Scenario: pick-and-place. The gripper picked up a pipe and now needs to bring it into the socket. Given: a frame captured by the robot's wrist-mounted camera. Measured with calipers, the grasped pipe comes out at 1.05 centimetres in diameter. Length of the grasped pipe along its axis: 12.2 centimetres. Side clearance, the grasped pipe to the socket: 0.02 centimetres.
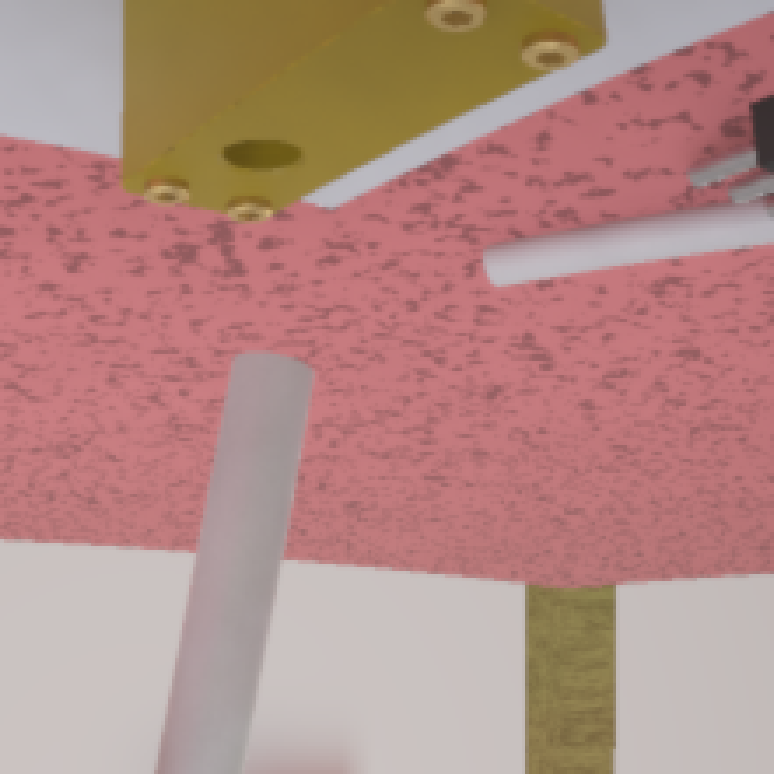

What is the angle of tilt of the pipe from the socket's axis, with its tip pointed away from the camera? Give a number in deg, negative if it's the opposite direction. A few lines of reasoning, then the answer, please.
If it were straight, the pipe would be seen about 75° from end-on
It's seen about 69° from end-on
Its rear end leans 75 - 69 = 6° nearer to the camera, so its tip points further from the camera
Final answer: 6

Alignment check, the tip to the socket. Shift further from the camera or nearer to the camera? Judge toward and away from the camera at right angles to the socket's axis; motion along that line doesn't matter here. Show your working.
Tip at (273, 368), socket at (261, 158)
Gap along the axis ≈ 31.7 mm
Pushed straight in, it lands at (269, 142)
Its miss has a component of 15.0 px nearer to the camera
Scale that way ≈ 3.06 px/mm
Offset = 15.0 / 3.06 = 4.9 mm
Final answer: further

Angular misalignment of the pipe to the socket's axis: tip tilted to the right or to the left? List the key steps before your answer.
Tip at (273, 368)
50 mm back along its center line: (201, 759)
If it were straight, that would be at (273, 766)
The difference has a component of 70.6 px to the left
At about 8.24 px/mm, that's 70.6 / 8.24 = 8.6 mm
Its rear end leans asin(8.6 / 50) = 10° that way, so its tip points to the right
Final answer: right

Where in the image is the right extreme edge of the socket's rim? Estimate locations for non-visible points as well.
(302, 158)

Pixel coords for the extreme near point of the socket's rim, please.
(261, 141)

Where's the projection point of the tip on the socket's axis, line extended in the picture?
(264, 378)
